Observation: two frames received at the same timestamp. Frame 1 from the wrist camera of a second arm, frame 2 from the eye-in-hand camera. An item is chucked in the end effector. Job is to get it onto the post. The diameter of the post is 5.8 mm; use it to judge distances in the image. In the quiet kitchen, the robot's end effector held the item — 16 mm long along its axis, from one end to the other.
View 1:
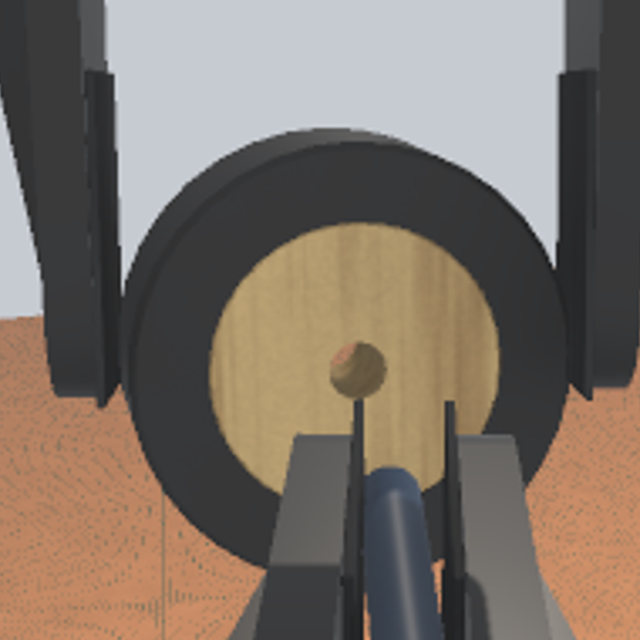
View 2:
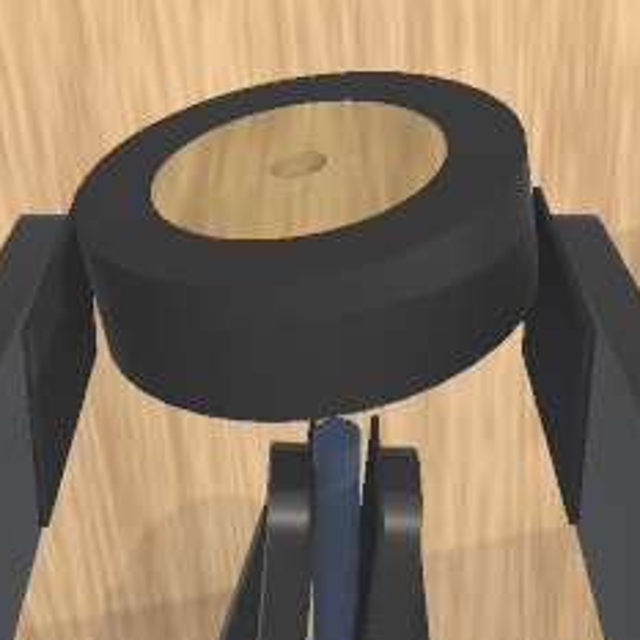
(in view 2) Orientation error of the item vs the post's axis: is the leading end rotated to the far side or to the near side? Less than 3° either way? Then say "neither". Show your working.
Leading end at [322, 294]
10 mm back along its center line: [307, 214]
If it were straight, that would be at [323, 220]
The difference has a component of 7.8 px to the far side
At about 5.61 px/mm, that's 7.8 / 5.61 = 1.4 mm
Its rear end leans asin(1.4 / 10) = 8° that way, so its leading end points to the near side
Answer: Near side

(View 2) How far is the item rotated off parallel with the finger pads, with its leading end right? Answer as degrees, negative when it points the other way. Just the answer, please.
9

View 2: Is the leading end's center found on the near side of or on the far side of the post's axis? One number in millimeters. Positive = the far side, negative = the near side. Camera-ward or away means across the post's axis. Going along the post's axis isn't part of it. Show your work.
View 2: leading end at [322, 294], post at [337, 434]
View 1: leading end at [358, 370], post at [389, 494]
Let g be the gap along the axis, d the offset away from view 2's camera, and s the offset to the right in view 2
s ≈ -1.9 mm
In view 2 it looks 15.1 mm out along the axis: 0.71 g + 0.71 d + 0.01 s = 15.1
In view 1 it looks 13.3 mm out along the axis: 0.43 g - 0.9 d - 0.09 s = 13.3
Solving: g = 24.3 mm, d = -3.0 mm
Answer: -3.0

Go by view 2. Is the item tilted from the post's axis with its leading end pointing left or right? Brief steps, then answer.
Leading end at [322, 294]
10 mm back along its center line: [307, 214]
If it were straight, that would be at [323, 220]
The difference has a component of 15.8 px left
At about 9.46 px/mm, that's 15.8 / 9.46 = 1.7 mm
Its rear end leans asin(1.7 / 10) = 10° that way, so its leading end points right
Answer: Right

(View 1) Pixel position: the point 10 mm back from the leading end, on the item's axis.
[339, 350]

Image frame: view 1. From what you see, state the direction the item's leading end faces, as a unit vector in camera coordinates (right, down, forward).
[0.25, 0.24, -0.94]

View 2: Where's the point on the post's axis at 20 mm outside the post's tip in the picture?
[339, 307]

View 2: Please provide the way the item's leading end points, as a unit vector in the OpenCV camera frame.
[0.15, 0.87, 0.46]

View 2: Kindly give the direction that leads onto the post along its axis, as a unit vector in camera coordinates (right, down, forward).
[-0.01, 0.81, 0.59]

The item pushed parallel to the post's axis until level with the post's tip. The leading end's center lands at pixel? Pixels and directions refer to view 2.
[321, 451]

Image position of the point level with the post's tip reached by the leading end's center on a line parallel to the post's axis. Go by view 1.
[367, 467]
